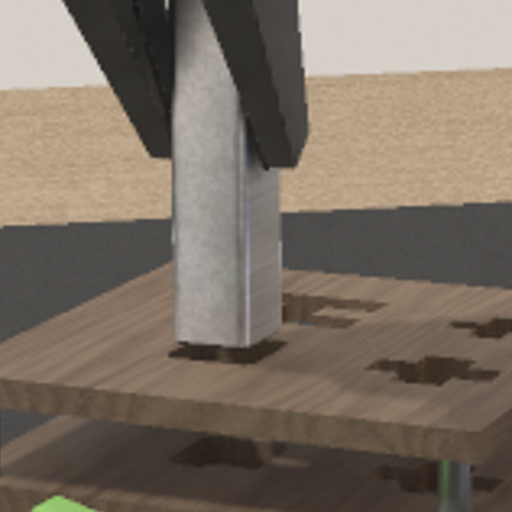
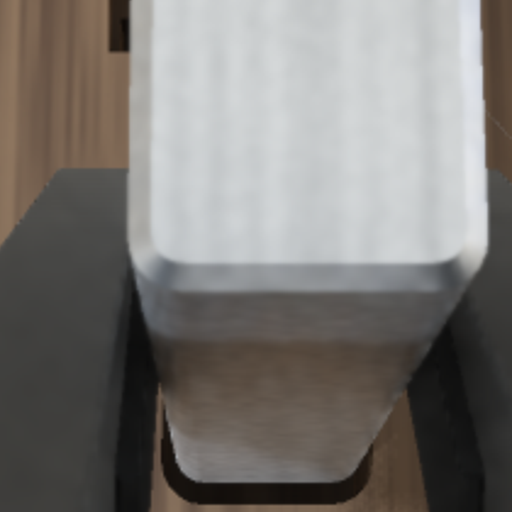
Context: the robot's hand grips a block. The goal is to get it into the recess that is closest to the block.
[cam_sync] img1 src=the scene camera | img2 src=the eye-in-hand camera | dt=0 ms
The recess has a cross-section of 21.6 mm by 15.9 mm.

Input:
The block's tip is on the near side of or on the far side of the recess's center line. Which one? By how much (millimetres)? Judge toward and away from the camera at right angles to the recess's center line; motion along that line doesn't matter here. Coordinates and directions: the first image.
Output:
Far side, 0.3 mm
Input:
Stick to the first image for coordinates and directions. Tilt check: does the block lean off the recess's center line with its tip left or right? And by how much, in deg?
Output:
Right, 0.2°
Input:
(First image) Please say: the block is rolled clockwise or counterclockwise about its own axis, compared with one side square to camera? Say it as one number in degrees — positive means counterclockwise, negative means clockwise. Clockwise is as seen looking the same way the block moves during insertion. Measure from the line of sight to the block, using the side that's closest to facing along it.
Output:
-20.3
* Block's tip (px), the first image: (228, 338)
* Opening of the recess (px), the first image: (227, 349)
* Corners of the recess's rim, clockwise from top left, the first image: (161, 356), (206, 332), (293, 341), (250, 366)
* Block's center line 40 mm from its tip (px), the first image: (225, 109)
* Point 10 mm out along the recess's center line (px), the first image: (227, 292)
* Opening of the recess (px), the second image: (266, 361)
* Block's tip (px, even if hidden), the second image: (267, 353)
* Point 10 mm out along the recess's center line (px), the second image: (269, 339)
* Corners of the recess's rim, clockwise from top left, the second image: (163, 222), (368, 222), (373, 504), (160, 504)
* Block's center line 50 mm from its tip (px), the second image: (285, 205)
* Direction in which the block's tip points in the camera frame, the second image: [-0.01, 0.28, 0.96]
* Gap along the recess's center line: 1.9 mm
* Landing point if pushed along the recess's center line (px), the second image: (266, 357)
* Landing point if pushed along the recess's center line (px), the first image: (228, 348)
